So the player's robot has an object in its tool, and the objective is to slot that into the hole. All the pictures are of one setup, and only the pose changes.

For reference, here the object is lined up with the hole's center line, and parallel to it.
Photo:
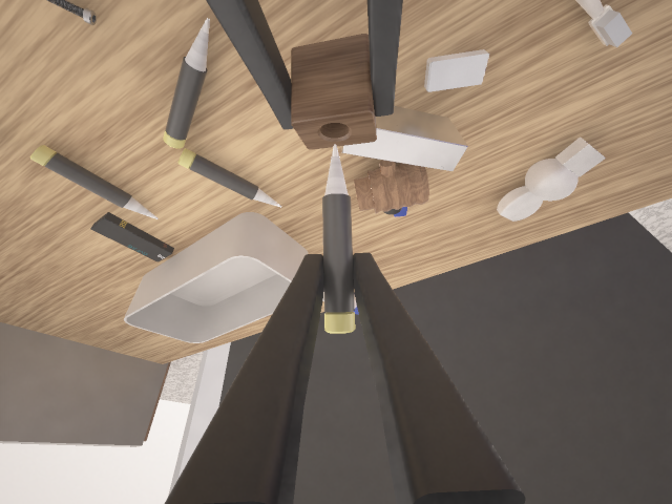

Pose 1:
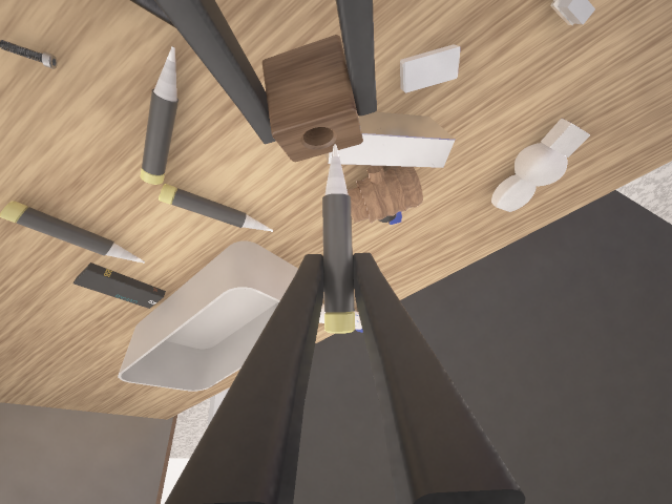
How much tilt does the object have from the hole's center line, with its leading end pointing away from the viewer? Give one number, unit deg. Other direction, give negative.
-4
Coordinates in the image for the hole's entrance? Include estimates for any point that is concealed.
(318, 139)
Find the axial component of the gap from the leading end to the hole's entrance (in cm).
0.03 cm

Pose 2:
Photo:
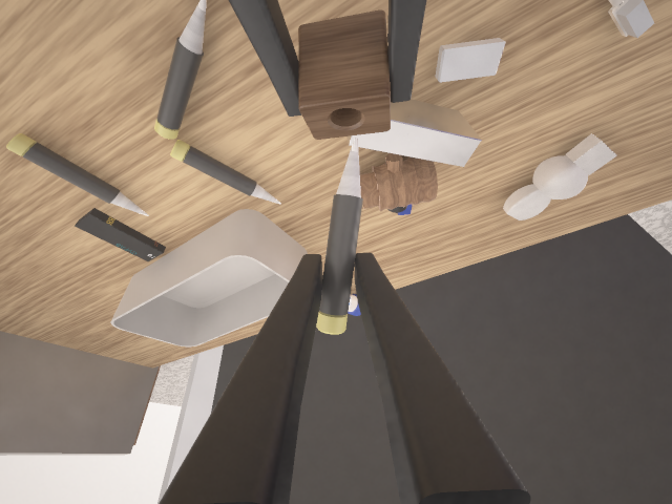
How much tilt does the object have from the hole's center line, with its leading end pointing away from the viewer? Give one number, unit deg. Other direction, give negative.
-10
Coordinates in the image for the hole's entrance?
(346, 120)
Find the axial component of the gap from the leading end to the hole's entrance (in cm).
0.83 cm

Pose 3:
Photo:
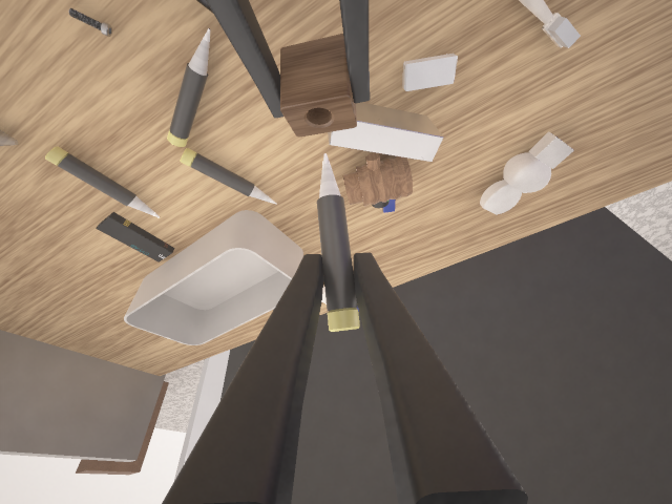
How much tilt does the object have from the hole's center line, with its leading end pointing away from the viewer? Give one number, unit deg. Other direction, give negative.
4
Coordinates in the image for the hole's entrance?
(319, 118)
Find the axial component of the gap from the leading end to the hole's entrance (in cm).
2.79 cm

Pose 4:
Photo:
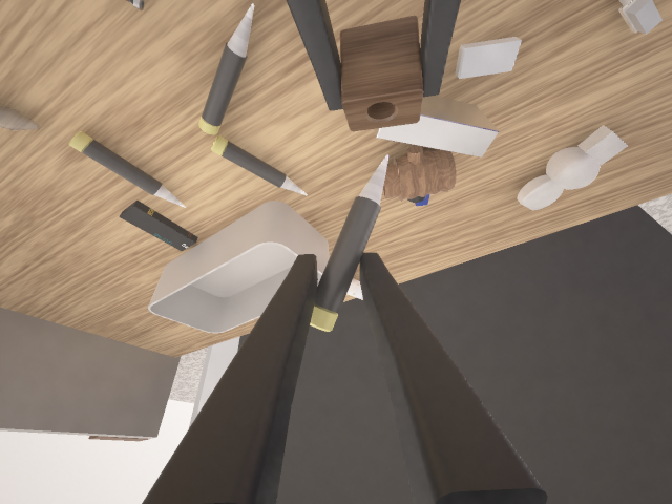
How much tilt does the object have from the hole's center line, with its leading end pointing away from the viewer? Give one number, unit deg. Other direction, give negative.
7
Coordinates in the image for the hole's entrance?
(381, 113)
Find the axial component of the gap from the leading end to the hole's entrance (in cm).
2.53 cm
